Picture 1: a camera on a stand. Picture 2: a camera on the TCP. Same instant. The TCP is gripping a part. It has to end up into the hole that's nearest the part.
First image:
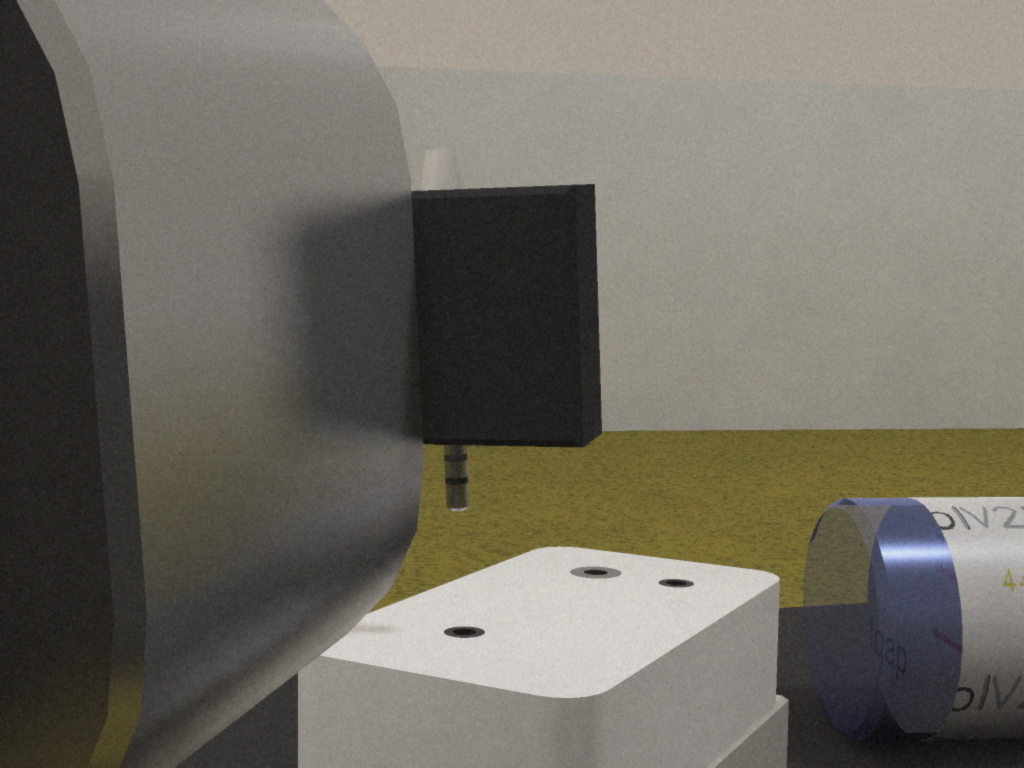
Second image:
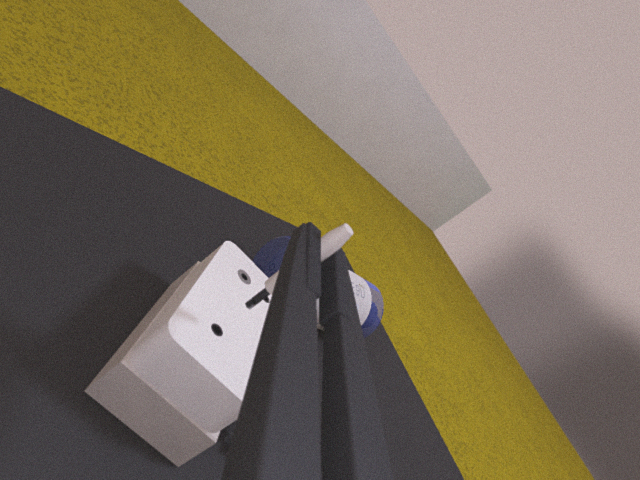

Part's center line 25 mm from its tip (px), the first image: (450, 346)
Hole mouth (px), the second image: (217, 329)
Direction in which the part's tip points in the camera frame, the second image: [-0.73, 0.57, 0.38]
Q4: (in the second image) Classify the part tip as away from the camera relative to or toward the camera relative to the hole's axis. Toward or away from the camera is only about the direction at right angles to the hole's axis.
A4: Toward
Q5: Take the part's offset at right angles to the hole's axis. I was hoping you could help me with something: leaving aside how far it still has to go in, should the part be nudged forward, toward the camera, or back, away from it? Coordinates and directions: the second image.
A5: back
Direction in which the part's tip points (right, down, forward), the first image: [0.04, 0.99, 0.14]
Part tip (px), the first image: (457, 509)
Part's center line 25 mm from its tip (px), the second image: (291, 272)
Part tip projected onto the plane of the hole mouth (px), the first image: (456, 633)
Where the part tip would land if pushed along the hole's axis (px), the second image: (215, 330)
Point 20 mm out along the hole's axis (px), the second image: (250, 304)
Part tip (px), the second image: (247, 306)
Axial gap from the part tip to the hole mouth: 19.4 mm
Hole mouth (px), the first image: (464, 632)
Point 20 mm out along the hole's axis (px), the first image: (465, 504)
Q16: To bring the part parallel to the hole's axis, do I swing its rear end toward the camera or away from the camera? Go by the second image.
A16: Away
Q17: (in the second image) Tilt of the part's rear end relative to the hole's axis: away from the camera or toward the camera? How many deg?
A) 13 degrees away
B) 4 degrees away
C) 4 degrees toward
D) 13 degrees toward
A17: C
